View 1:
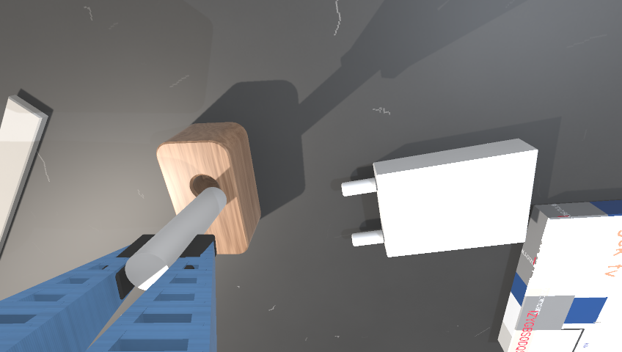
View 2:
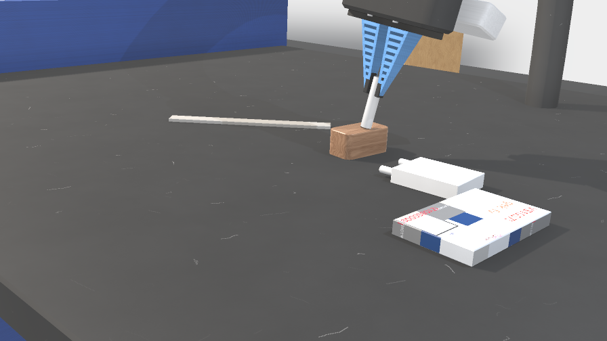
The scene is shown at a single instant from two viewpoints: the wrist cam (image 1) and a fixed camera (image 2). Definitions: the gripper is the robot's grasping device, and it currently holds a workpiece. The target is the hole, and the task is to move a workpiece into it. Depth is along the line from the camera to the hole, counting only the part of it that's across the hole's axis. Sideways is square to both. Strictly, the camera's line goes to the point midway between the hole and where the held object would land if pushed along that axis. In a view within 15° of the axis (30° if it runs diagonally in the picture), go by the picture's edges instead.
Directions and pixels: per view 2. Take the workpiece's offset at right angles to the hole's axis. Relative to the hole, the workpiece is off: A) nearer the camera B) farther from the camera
A

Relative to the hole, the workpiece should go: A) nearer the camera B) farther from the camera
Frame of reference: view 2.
B

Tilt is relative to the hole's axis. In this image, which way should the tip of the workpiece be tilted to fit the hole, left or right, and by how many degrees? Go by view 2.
Right, 11 degrees

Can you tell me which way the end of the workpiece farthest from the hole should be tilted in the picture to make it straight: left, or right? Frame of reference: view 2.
Left

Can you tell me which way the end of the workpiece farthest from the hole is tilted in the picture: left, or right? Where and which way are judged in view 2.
Right

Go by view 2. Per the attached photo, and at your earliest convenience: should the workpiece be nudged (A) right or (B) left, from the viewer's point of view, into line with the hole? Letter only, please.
A

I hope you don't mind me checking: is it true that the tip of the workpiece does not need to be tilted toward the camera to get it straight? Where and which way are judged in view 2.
Yes

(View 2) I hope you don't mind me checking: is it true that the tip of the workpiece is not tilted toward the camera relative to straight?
No
